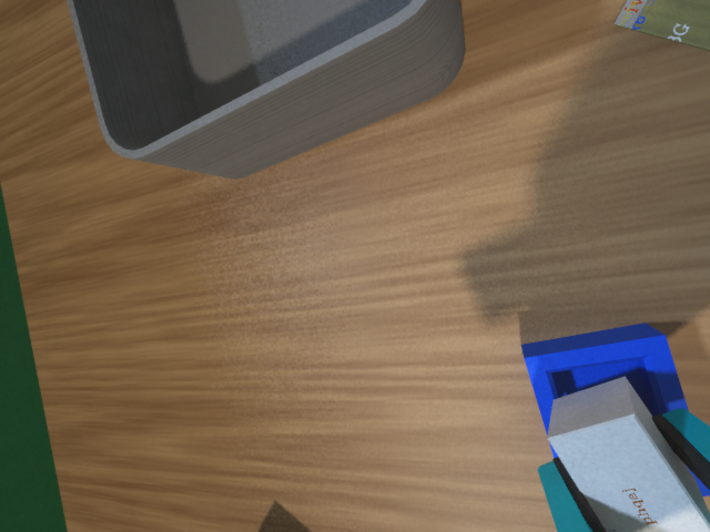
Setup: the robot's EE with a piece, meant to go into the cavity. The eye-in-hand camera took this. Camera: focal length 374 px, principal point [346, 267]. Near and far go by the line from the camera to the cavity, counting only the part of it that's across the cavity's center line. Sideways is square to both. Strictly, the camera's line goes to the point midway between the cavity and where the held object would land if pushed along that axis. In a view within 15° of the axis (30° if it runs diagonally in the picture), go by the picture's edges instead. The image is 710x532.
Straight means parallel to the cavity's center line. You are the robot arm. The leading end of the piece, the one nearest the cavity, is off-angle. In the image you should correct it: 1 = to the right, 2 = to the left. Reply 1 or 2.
2

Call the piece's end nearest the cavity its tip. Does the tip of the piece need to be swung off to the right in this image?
No.

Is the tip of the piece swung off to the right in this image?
Yes.

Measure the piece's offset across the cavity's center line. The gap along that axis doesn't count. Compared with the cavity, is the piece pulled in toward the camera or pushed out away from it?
Pushed out

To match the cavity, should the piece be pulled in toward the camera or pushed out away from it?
Pulled in

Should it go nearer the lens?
Yes

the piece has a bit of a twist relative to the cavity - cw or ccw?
ccw

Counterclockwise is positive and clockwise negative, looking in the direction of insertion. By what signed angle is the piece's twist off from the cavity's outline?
+16°
